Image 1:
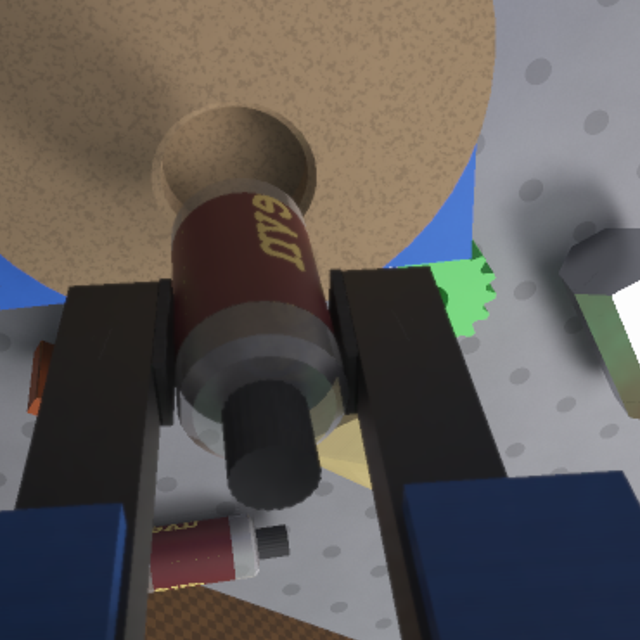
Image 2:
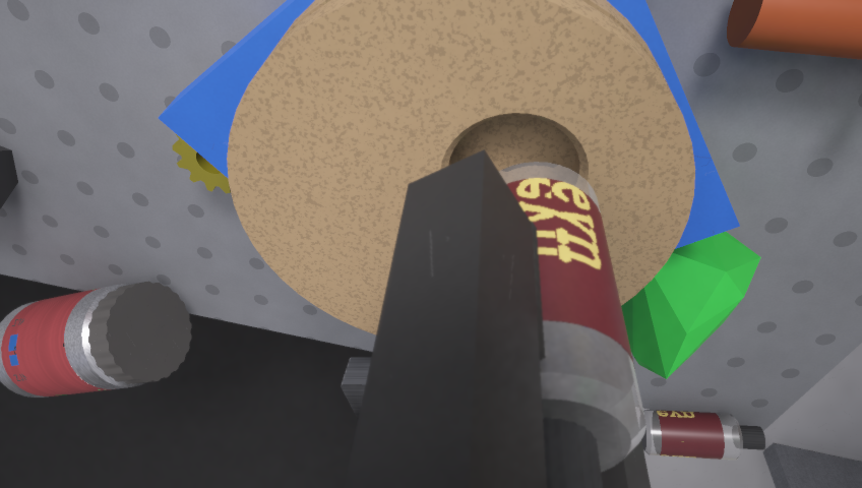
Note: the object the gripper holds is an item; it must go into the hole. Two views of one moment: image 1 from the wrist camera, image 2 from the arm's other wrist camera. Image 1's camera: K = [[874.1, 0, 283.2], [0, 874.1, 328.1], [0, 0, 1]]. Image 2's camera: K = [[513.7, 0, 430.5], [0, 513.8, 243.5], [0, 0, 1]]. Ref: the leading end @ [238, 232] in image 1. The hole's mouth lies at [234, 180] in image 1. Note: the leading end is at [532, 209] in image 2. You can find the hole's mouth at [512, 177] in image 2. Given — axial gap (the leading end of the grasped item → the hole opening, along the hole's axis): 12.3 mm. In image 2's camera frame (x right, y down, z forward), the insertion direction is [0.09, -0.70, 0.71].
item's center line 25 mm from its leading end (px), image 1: [250, 317]
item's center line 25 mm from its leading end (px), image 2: [538, 309]
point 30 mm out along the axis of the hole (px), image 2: [516, 286]
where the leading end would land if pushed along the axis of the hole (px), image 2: [529, 170]
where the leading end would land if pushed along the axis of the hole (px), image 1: [236, 199]
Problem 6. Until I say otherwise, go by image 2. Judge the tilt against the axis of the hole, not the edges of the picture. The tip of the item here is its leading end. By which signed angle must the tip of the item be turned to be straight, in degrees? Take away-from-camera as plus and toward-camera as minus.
-3°
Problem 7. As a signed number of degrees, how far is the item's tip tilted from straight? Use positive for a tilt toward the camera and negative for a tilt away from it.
-3°
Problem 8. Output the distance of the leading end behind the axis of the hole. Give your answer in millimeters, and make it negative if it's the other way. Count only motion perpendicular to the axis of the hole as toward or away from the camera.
-1.7
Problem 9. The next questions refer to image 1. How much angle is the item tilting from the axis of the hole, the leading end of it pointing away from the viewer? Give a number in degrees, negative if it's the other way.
-1
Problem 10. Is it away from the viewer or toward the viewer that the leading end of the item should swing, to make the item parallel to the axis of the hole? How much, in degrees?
1° away
